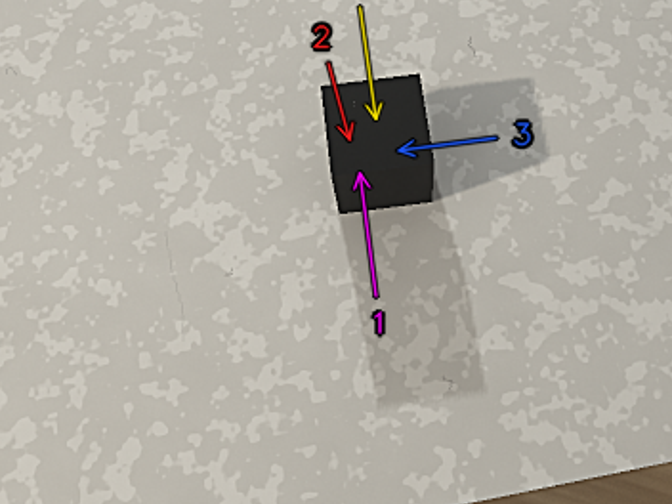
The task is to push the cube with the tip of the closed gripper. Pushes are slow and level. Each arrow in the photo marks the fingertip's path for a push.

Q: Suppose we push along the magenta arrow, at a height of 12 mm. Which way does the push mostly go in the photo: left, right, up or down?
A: up

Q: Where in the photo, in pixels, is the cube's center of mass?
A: [378, 146]

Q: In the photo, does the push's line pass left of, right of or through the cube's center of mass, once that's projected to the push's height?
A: Left of it

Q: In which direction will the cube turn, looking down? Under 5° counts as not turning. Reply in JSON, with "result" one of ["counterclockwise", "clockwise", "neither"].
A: {"result": "clockwise"}
